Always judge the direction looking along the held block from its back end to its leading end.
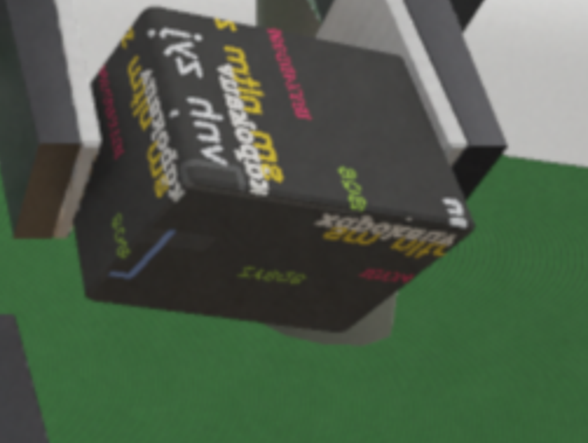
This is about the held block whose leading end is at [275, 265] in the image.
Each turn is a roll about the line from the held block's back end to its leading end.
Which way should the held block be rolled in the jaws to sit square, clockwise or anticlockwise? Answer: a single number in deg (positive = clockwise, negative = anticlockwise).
14.5
